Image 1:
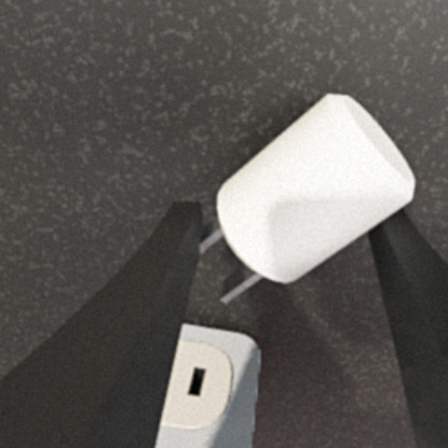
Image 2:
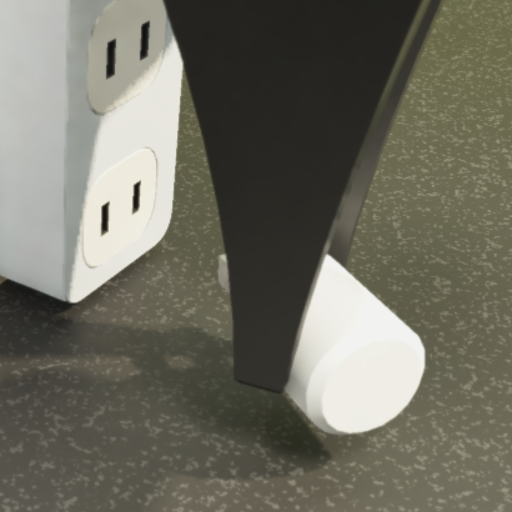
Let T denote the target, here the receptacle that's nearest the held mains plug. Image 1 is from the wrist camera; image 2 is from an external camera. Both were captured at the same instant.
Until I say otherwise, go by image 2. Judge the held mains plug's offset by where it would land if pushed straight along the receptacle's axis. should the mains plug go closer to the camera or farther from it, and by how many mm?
farther from the camera, 3.2 mm
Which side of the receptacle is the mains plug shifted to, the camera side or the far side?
The camera side, 3.2 mm.
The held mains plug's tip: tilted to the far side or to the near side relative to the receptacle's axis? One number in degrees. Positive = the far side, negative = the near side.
31.0
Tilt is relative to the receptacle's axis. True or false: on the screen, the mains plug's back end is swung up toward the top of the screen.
False
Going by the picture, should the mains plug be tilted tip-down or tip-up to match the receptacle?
tip-down
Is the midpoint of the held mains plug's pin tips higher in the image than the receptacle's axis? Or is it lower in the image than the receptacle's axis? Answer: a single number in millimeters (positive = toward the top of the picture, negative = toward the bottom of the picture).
-1.9
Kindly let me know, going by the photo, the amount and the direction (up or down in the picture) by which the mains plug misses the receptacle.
Down, 1.9 mm
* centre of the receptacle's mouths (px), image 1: (171, 377)
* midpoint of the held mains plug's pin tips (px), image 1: (201, 275)
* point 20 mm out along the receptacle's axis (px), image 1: (178, 320)
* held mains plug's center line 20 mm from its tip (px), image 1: (268, 224)
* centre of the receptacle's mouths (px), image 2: (120, 208)
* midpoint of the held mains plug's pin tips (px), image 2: (249, 261)
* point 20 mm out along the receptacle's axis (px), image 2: (197, 234)
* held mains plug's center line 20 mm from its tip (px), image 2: (295, 309)
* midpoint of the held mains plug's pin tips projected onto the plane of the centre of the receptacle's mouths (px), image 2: (111, 214)
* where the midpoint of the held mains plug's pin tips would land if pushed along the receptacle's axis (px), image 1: (186, 380)
